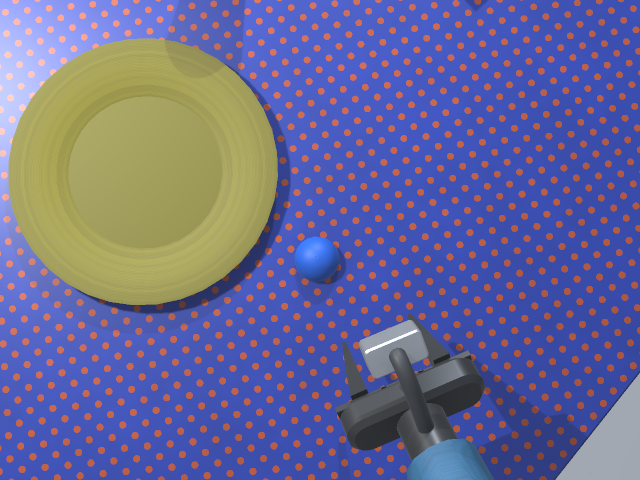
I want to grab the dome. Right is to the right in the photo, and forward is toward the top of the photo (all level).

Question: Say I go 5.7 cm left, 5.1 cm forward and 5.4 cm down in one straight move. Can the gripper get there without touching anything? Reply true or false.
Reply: false
